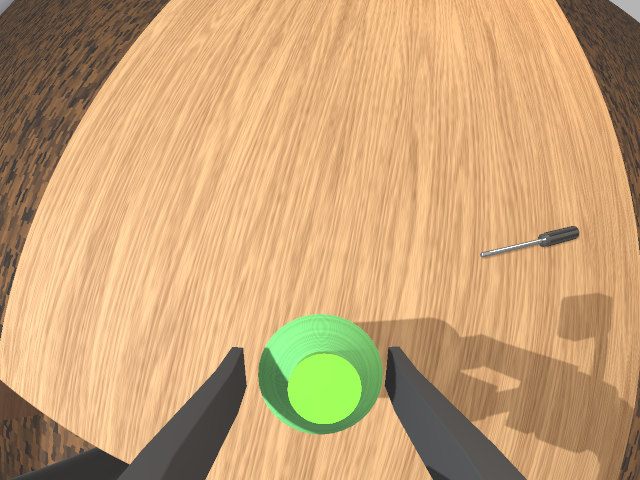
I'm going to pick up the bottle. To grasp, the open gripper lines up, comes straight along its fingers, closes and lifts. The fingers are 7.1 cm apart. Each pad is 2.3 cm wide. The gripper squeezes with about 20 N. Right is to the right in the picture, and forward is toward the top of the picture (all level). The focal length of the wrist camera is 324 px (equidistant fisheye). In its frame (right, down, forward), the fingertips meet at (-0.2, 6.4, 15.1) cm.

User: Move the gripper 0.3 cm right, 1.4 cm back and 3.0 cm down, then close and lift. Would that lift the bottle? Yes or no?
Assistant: Yes
